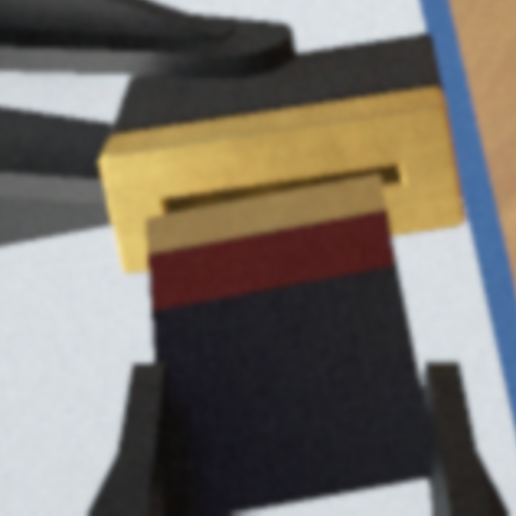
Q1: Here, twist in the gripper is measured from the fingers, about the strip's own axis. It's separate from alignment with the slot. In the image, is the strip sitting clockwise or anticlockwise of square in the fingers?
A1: anticlockwise
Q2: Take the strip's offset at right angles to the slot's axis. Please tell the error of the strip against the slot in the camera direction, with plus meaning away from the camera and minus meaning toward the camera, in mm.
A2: -2.5 mm
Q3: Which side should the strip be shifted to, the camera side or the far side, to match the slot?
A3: The far side, 2.5 mm.
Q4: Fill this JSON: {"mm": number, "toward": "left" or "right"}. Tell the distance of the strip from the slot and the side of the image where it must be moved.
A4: {"mm": 1.9, "toward": "right"}
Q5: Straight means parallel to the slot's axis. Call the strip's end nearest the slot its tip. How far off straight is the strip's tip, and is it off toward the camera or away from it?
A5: 31°, toward the camera
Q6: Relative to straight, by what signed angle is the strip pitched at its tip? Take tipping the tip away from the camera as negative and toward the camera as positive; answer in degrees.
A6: +31°
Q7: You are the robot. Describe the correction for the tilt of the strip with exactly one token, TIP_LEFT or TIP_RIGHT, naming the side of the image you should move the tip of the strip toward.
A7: TIP_RIGHT
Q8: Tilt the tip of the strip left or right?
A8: Right
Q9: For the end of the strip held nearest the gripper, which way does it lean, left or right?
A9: right
